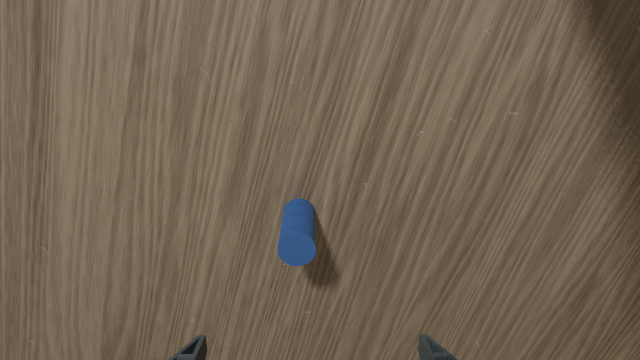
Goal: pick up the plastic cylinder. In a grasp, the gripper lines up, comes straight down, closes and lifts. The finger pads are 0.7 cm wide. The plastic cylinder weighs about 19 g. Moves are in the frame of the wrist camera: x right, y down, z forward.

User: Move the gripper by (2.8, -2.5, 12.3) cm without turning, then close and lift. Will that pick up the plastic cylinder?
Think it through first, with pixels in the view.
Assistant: Open fingertips: (301, 229) and (416, 229)
Their height above the table: 2.5 cm
Way in: a finger hits the plastic cylinder at (295, 243).
Answer: No

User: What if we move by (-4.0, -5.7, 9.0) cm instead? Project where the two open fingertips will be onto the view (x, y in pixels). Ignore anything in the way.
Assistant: (179, 182) and (311, 182)

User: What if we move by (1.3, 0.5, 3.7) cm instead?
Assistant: (258, 320) and (427, 320)
